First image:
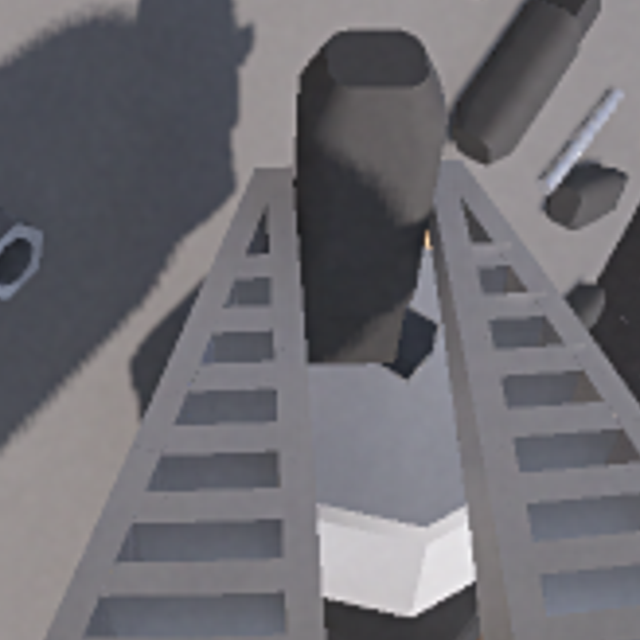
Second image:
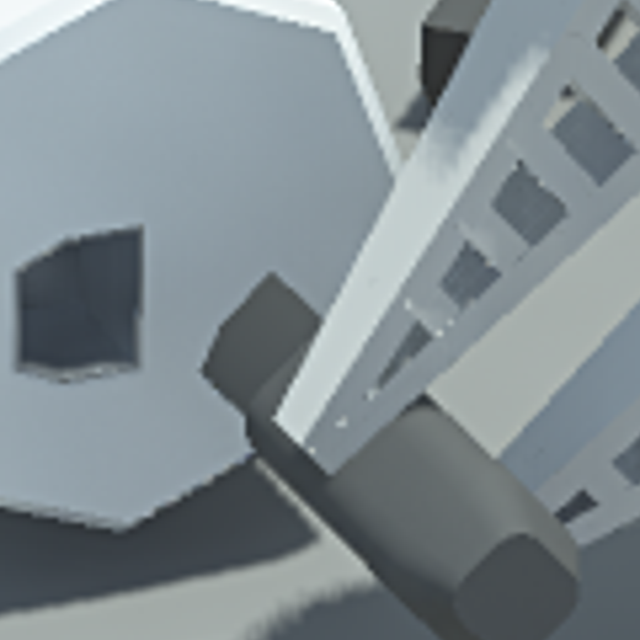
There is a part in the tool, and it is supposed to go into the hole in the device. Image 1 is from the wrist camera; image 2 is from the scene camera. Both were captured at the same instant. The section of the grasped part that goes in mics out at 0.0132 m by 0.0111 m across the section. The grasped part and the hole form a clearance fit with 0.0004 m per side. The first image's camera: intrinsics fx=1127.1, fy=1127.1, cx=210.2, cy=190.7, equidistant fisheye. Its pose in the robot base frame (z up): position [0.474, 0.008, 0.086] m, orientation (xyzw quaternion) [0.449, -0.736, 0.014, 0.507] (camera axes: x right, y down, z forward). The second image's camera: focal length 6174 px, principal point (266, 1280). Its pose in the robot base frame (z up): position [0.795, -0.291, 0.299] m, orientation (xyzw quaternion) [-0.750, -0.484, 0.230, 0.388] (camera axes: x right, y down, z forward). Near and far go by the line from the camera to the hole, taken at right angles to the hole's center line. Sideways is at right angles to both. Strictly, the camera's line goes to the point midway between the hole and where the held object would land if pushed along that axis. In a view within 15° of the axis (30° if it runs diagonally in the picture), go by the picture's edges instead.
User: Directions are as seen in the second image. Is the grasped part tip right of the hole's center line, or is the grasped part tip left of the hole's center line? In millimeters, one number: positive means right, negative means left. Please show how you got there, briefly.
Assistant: Tip at (271, 356), hole at (78, 309)
Gap along the axis ≈ 14.4 mm
Pushed straight in, it lands at (209, 287)
Its miss has a component of 112.4 px right
Scale that way ≈ 10.83 px/mm
Offset = 112.4 / 10.83 = 10.4 mm
So: 10.4

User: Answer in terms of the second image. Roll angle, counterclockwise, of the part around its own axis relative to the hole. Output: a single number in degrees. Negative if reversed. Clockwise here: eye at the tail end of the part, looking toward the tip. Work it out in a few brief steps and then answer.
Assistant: Across its tip, its midline runs from (228, 400) to (313, 312)
Matched to the hole, that would run from (215, 366) to (326, 346)
So it's rolled about 41° counterclockwise
So: 41

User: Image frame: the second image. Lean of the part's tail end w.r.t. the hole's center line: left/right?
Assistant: Right

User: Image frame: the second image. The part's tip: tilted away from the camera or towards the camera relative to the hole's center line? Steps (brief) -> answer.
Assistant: If it were straight, the part would be seen about 37° from end-on
It's seen about 34° from end-on
Its tail end leans 37 - 34 = 3° towards the camera, so its tip points away from the camera
So: Away

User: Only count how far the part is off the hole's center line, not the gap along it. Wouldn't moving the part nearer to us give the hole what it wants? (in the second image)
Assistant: Yes

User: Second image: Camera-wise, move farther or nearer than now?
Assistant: Nearer
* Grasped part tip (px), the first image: (344, 332)
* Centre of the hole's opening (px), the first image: (392, 333)
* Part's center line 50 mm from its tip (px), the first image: (375, 71)
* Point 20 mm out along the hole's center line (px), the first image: (400, 251)
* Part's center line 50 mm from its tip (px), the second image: (507, 587)
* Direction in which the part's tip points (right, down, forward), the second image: [-0.40, -0.51, 0.76]
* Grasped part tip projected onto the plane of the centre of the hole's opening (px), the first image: (341, 388)

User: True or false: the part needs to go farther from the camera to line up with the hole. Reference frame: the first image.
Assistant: True

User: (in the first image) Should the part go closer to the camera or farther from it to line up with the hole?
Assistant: Farther
